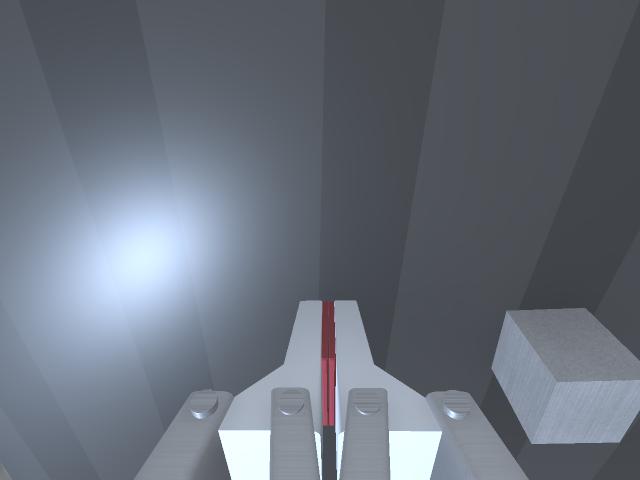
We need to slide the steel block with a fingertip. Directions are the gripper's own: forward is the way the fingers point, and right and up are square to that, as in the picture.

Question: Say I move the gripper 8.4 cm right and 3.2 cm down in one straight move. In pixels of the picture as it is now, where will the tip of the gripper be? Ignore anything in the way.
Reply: (599, 408)

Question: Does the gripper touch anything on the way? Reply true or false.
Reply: true

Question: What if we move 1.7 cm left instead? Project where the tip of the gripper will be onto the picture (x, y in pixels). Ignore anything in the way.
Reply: (267, 333)

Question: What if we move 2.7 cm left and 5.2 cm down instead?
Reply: (250, 444)
